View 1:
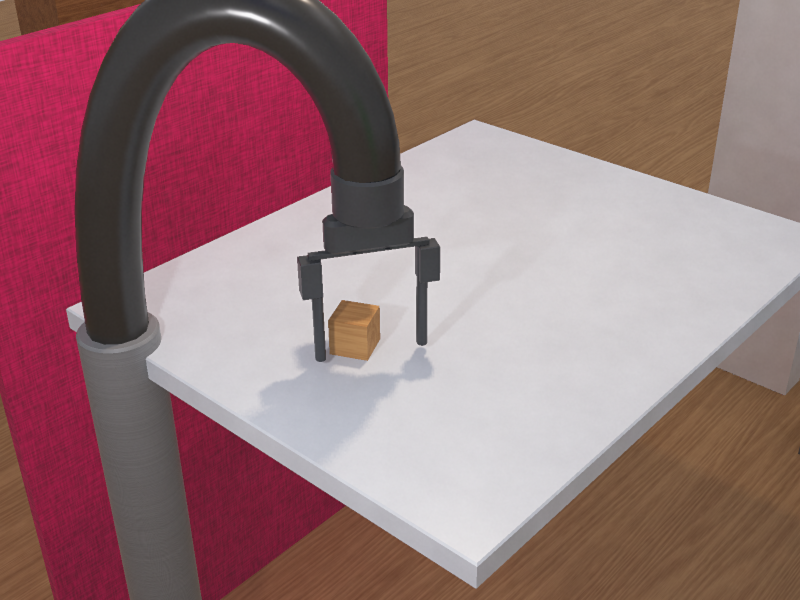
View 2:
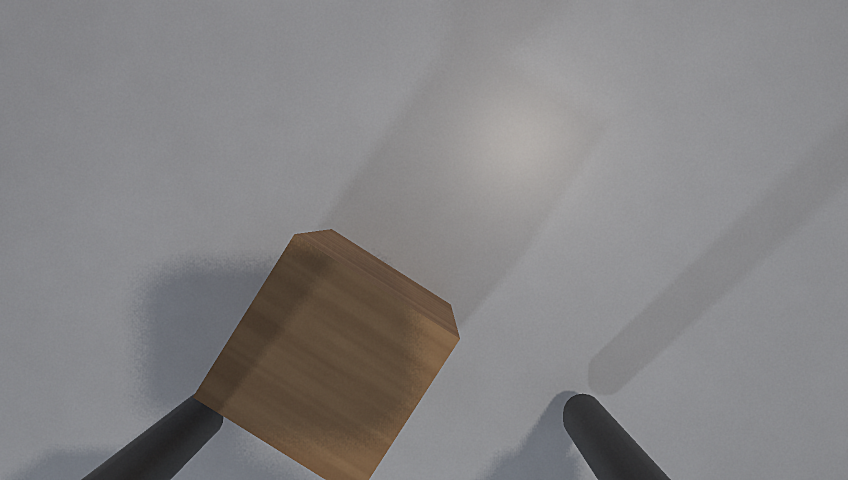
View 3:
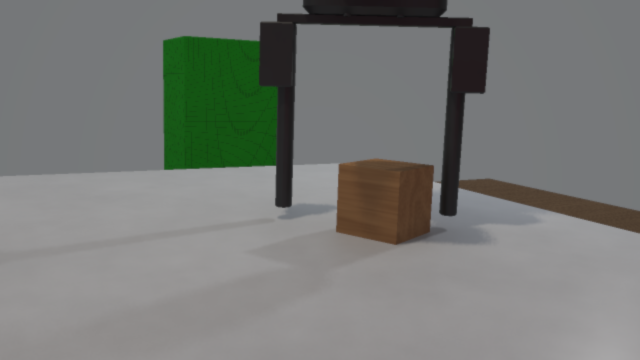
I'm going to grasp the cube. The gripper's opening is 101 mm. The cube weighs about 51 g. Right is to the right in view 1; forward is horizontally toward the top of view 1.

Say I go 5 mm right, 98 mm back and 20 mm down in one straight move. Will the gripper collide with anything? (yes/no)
yes
